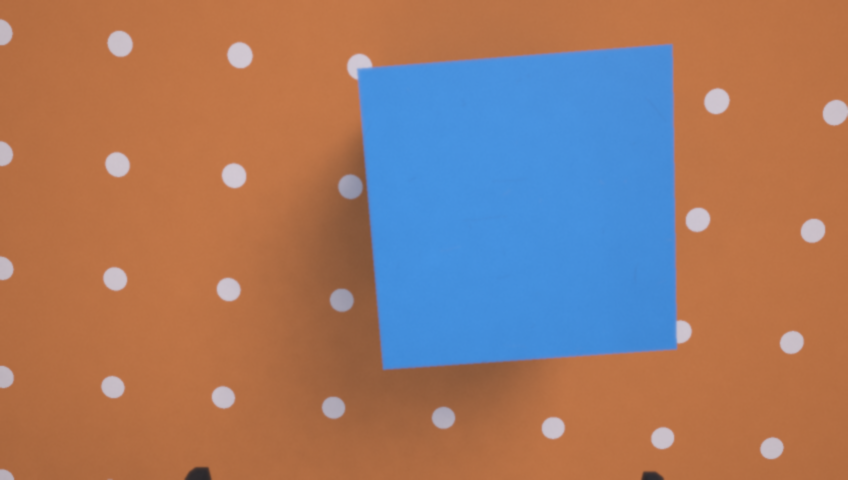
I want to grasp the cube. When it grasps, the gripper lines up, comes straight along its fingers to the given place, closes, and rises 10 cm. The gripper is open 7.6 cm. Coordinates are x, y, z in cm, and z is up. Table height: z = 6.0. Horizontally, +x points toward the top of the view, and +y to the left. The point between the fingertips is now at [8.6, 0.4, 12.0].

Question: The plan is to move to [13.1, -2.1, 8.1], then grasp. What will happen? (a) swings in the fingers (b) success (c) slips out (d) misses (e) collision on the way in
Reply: b
